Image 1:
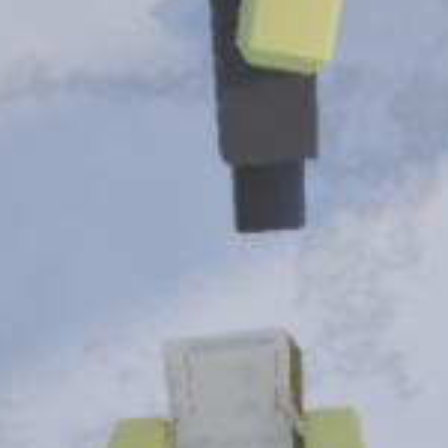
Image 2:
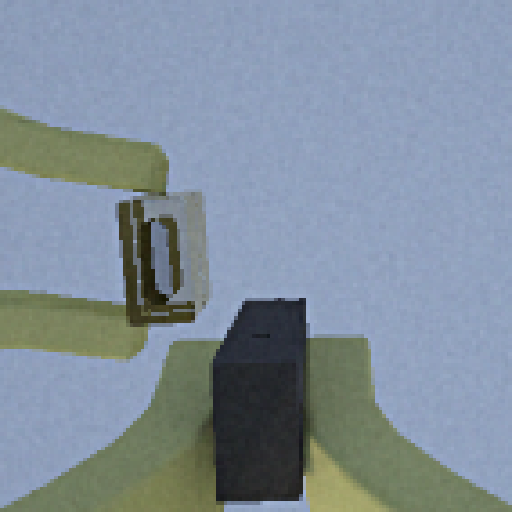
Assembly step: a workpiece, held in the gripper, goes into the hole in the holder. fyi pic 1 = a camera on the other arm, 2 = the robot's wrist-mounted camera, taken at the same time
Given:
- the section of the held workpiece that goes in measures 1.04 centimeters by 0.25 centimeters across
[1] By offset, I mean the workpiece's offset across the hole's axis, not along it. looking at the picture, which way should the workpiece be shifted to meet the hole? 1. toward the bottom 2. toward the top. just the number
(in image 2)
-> 2
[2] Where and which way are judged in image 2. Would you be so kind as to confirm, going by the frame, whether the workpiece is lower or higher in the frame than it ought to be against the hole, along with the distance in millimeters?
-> Lower, 8.7 mm
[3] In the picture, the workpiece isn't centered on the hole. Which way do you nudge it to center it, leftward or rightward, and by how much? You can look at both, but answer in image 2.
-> Leftward, 17.7 mm
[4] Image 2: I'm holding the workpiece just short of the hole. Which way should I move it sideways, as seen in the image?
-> Left.
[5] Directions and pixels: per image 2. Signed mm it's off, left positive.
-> -17.7 mm
